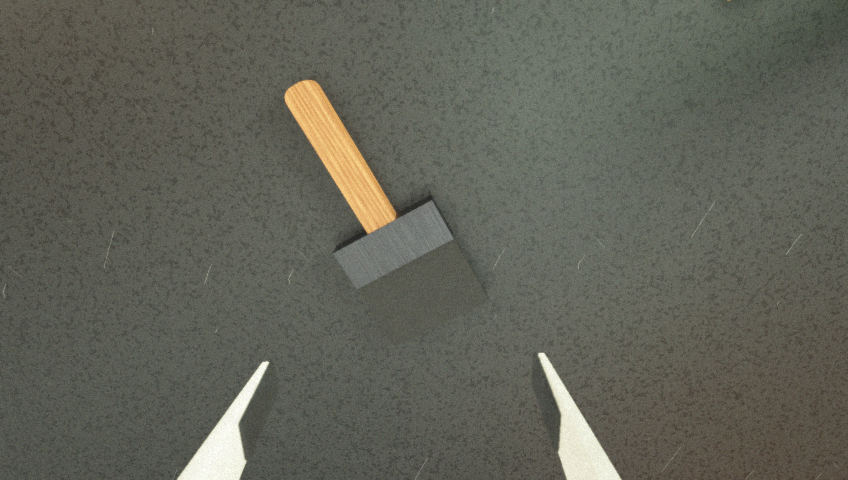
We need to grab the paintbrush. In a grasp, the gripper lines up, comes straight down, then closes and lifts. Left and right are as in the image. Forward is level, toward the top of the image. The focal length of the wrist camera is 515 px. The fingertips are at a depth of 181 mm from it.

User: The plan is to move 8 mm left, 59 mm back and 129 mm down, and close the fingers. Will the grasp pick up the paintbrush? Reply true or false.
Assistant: false
